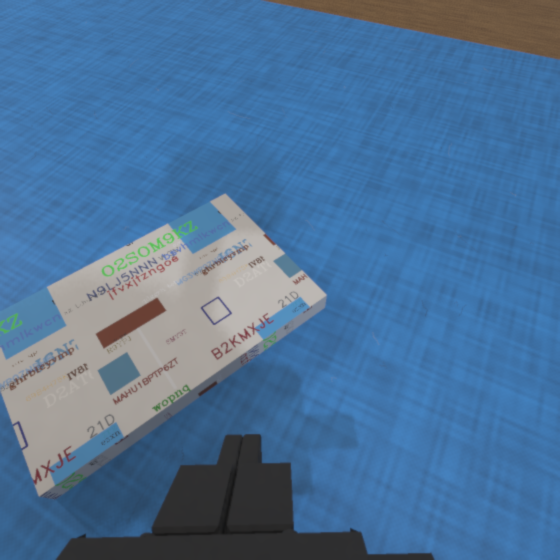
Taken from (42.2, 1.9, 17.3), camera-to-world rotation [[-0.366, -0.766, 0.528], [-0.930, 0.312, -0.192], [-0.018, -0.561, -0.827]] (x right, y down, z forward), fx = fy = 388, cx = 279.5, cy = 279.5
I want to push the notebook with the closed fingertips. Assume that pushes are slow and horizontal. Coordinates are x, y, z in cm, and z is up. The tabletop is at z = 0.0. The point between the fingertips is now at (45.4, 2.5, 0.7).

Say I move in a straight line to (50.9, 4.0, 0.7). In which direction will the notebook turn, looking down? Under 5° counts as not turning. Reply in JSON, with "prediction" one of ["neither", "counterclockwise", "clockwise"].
{"prediction": "neither"}

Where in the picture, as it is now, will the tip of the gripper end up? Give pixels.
(175, 352)
